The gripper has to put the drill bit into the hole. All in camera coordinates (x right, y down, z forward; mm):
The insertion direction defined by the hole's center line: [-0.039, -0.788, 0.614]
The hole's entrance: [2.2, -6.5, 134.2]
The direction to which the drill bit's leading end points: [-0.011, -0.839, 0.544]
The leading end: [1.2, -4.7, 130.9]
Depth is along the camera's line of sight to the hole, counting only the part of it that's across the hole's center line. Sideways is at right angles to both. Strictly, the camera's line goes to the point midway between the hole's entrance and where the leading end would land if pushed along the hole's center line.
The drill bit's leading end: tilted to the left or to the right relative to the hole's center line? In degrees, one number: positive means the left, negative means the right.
-2
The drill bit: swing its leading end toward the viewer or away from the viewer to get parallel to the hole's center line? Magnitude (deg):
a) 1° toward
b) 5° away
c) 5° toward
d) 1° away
b
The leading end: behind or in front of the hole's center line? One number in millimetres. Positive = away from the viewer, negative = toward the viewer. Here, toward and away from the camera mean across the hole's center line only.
-2
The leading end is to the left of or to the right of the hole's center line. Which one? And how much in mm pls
1 mm left
